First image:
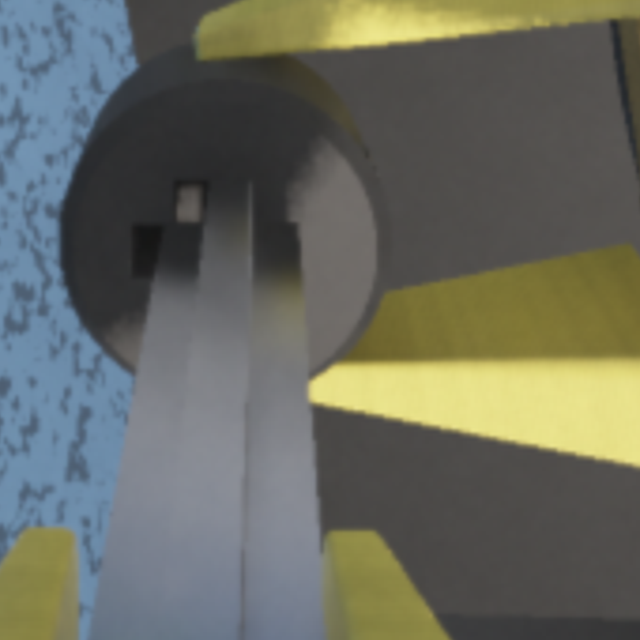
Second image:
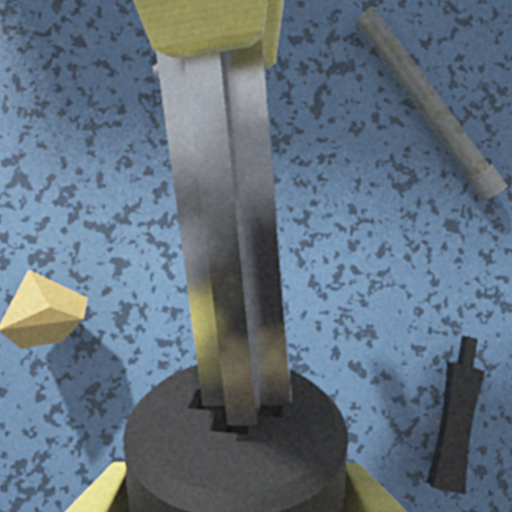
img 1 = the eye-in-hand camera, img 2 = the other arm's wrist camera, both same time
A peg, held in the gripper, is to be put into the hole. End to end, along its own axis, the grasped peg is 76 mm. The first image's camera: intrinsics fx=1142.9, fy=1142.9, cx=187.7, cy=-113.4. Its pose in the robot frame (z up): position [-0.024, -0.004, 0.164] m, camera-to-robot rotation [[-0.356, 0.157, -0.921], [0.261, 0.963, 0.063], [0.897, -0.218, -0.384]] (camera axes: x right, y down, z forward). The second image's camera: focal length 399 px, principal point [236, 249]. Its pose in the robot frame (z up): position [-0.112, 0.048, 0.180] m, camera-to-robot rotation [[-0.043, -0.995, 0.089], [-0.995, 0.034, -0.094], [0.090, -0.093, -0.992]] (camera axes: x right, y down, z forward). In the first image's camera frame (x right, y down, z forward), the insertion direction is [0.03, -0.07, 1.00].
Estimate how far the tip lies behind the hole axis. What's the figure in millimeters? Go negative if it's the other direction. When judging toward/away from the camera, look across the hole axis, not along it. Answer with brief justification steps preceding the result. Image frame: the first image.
The first image: tip at [232, 238], hole at [202, 251]
The second image: tip at [248, 401], hole at [237, 401]
Let g be the gap along the axis, d the offset away from the first image's camera, and s the offset to the right in the first image
s ≈ 3.1 mm
In the first image it looks -1.4 mm out along the axis: 0.37 g + 0.93 d - 0.03 s = -1.4
In the second image it looks 0.0 mm out along the axis: 0.81 g + 0.1 d - 0.57 s = 0.0
Solving: g = 2.5 mm, d = -2.4 mm
=> -2.4
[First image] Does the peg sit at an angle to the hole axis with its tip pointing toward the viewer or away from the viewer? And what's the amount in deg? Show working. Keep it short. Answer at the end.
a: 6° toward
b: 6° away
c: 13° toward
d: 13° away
If it were straight, the peg would be seen about 21° from end-on
It's seen about 27° from end-on
Its rear end leans 27 - 21 = 6° away from the viewer, so its tip points toward the viewer
=> a
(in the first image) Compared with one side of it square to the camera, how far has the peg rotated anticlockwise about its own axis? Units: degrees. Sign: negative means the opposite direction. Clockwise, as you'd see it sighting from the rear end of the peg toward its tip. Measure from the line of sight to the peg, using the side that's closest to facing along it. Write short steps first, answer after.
Across its tip, its midline runs from [172, 238] to [292, 238]
Square to the camera, that would run from [172, 234] to [292, 243]
So it's rolled about 5° anticlockwise
=> 5
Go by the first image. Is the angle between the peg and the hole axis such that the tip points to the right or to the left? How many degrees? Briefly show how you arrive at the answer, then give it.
Tip at [232, 238]
50 mm back along its center line: [210, 621]
If it were straight, that would be at [238, 549]
The difference has a component of 27.3 px to the left
At about 16.27 px/mm, that's 27.3 / 16.27 = 1.7 mm
Its rear end leans asin(1.7 / 50) = 2° that way, so its tip points to the right
=> Right, 2°
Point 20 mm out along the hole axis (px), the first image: [198, 338]
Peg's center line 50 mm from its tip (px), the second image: [213, 72]
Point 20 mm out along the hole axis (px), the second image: [235, 291]
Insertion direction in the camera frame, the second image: [0.01, 0.97, 0.25]
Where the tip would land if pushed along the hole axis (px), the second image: [248, 414]
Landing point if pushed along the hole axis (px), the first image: [232, 229]
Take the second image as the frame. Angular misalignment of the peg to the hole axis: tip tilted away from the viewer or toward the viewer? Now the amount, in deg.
Toward, 3°
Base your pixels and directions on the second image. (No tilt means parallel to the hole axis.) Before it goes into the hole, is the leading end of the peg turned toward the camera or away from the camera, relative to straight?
toward
